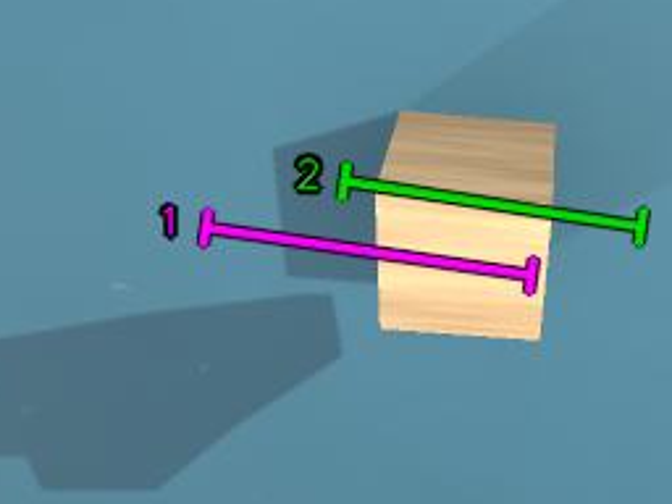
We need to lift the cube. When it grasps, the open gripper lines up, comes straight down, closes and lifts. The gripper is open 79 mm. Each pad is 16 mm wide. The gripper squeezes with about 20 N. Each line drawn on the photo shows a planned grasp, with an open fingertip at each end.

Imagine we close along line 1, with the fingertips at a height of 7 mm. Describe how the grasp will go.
A finger hits the cube on the way in.
